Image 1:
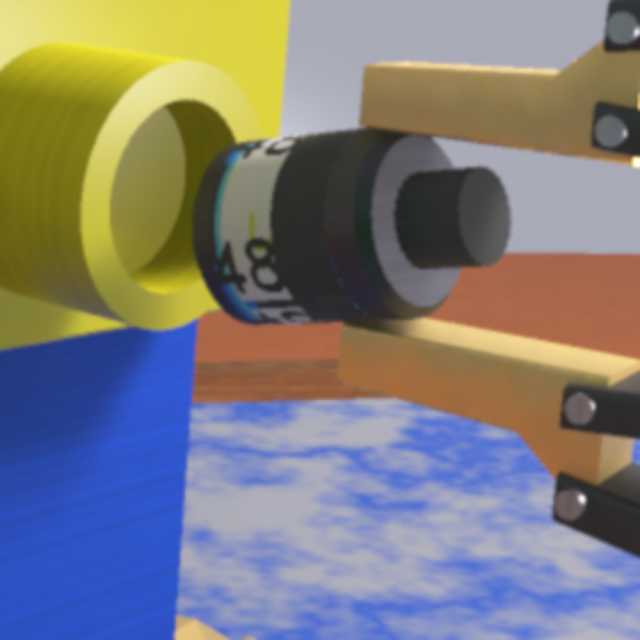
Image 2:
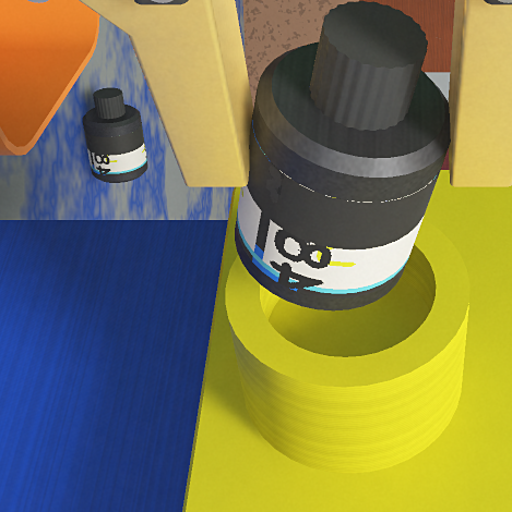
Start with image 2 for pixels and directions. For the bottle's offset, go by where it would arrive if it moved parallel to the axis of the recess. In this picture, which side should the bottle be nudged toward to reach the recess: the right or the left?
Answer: It should be nudged toward the right.
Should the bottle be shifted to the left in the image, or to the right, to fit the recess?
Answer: It should be shifted to the right.
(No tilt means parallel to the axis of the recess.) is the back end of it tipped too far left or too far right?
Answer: right
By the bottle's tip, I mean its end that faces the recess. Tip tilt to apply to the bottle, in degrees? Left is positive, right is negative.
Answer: -12.7°
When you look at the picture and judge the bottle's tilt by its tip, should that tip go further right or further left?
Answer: The tip should go further right.
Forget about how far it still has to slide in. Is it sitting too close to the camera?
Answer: Yes
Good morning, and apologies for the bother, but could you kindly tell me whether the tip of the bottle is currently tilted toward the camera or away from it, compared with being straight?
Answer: Away
